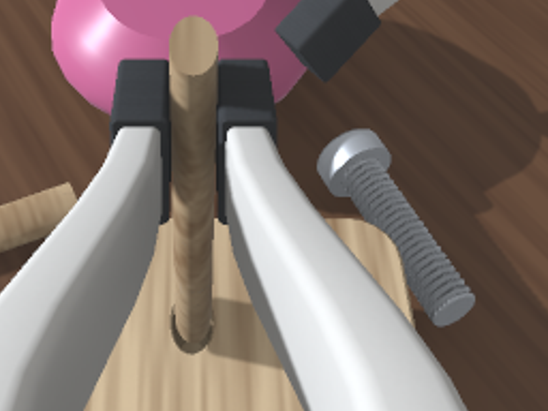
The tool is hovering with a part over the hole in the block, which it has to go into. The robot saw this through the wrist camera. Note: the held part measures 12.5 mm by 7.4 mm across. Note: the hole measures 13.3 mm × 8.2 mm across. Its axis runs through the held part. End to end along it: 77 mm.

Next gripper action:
It's lined up and straight, so push it straight in.
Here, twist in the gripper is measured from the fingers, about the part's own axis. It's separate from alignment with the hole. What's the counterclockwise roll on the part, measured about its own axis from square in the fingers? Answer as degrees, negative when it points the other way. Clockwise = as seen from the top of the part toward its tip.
0
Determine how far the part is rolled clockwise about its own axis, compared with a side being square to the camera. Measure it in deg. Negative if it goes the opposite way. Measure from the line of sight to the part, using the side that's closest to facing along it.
0
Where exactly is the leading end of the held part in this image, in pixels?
(193, 313)
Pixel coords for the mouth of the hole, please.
(192, 321)
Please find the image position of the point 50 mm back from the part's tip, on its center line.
(193, 157)
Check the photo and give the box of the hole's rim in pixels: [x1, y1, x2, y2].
[172, 291, 212, 352]
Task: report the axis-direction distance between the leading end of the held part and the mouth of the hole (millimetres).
2.7 mm
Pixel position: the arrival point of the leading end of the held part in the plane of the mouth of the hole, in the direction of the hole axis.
(193, 320)
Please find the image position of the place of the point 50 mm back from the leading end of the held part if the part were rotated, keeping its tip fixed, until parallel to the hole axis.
(194, 157)
